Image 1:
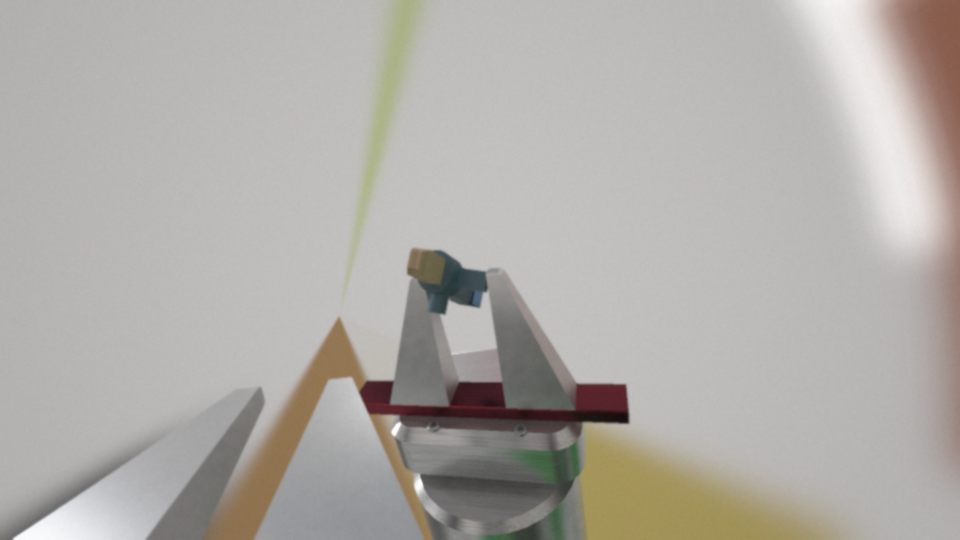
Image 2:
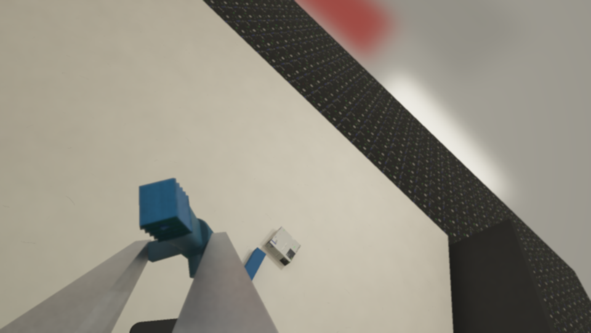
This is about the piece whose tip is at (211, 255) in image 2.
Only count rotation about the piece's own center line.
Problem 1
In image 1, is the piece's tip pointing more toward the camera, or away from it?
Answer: toward
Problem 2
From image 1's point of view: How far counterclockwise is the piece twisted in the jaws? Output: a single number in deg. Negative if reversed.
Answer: -11
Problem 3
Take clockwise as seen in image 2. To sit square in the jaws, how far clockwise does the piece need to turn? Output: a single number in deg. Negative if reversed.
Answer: 11
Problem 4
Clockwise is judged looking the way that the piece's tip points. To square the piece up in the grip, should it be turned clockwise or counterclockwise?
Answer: clockwise
